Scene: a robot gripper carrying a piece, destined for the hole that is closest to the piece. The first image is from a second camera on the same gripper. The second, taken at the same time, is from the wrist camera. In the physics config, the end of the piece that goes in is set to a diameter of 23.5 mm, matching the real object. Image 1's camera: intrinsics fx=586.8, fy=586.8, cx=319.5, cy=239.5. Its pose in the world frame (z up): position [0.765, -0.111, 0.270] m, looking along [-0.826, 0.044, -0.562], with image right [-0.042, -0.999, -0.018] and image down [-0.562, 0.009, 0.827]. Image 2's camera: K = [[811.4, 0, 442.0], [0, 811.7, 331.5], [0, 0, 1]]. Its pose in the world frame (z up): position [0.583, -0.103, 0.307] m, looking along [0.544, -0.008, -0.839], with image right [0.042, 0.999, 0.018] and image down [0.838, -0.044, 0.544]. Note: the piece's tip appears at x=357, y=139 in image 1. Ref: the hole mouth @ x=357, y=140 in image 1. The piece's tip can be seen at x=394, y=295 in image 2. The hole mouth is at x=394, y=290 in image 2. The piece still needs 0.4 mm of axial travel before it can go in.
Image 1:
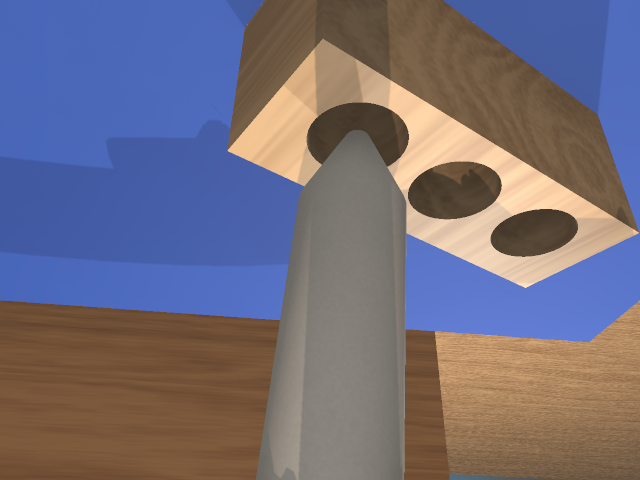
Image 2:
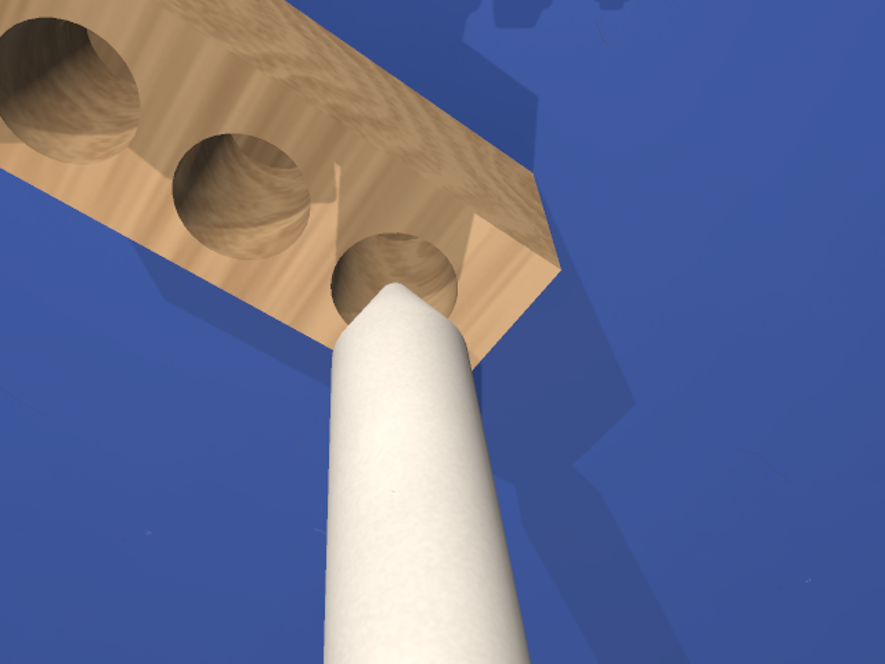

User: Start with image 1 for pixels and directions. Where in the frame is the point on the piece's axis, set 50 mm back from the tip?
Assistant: x=342, y=324
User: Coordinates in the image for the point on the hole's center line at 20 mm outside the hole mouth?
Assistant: x=359, y=206
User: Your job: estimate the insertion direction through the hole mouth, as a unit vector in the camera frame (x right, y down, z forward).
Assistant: [0.02, -0.83, 0.56]
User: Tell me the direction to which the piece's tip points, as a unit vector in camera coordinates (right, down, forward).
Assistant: [0.09, -0.80, 0.59]
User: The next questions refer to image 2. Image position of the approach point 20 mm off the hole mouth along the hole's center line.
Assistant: x=390, y=348
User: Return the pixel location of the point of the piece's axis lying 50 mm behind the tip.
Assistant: x=411, y=483
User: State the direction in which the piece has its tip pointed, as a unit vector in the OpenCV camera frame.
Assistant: [-0.09, -0.57, 0.81]
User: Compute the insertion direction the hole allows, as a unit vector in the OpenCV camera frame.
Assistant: [-0.02, -0.54, 0.84]
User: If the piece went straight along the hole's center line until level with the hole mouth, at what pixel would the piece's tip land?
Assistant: x=394, y=294
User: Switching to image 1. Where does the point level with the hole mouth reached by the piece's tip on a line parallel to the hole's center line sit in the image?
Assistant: x=357, y=137
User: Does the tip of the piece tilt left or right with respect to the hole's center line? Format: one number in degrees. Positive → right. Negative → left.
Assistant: 4
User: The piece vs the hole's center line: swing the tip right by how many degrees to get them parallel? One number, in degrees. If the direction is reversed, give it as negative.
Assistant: -4
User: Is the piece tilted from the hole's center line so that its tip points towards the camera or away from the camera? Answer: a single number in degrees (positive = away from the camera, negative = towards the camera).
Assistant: 3
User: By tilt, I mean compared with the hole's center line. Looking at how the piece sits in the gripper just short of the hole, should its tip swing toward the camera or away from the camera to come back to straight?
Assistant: Its tip should swing 3° toward the camera.
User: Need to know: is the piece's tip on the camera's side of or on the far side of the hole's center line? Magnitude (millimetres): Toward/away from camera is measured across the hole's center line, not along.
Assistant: camera's side, 1.0 mm
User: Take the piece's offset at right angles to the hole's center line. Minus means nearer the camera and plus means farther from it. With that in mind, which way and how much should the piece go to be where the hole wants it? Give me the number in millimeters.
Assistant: +1.0 mm
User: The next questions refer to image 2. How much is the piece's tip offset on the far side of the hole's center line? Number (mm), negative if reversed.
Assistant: 1.0
